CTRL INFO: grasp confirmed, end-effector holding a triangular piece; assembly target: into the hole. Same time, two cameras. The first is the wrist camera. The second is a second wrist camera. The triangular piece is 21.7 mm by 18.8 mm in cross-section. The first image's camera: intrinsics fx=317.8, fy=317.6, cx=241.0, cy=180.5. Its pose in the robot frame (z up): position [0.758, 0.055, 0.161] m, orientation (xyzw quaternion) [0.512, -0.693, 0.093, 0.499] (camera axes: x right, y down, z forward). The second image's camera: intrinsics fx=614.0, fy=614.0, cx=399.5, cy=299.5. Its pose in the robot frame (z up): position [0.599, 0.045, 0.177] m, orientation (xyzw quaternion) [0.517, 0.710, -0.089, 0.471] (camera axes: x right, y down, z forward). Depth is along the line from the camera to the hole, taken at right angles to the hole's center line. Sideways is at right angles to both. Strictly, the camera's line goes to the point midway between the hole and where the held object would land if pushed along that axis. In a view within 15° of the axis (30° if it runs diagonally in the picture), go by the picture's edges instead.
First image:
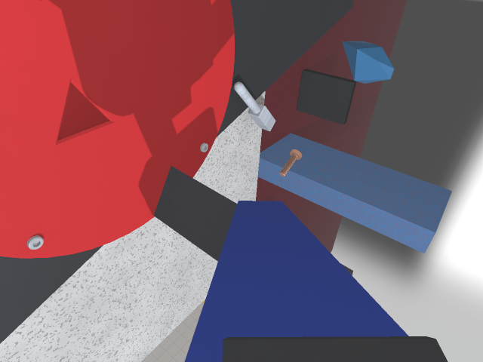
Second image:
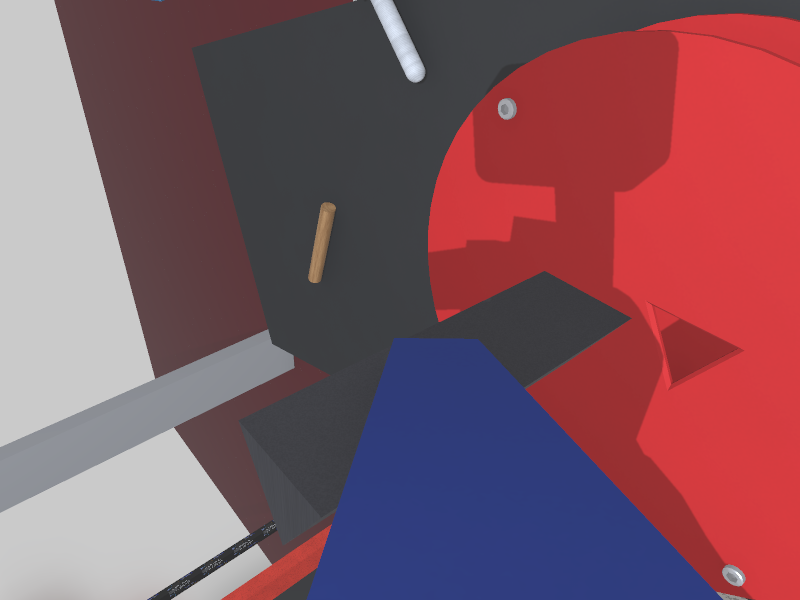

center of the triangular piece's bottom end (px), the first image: (173, 190)
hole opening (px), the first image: (82, 115)
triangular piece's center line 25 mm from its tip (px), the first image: (219, 219)
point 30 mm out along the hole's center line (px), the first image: (127, 139)
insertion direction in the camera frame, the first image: [-0.79, -0.38, 0.48]
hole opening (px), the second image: (683, 347)
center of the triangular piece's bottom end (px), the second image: (579, 317)
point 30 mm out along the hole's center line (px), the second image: (618, 398)
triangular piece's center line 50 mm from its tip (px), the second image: (403, 421)
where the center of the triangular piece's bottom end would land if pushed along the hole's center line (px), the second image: (677, 256)
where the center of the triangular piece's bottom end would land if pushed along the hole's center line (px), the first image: (113, 156)
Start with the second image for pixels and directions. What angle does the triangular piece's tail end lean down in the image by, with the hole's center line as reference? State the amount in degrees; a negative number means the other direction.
-1
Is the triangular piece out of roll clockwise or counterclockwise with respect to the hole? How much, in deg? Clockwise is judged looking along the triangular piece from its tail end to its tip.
clockwise, 1 degree
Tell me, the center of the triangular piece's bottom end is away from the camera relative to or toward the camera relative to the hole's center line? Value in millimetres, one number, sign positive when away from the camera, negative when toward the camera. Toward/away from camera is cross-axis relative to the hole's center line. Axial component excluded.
-17
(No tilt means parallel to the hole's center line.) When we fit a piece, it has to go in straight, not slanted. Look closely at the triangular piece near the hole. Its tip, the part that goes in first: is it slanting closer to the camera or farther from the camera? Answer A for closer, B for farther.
B
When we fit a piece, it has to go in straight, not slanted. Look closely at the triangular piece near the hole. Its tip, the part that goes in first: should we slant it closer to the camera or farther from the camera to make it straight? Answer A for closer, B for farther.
A
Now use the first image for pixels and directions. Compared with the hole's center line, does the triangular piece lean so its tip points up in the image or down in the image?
up
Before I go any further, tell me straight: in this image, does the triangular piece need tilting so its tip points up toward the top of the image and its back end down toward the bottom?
No
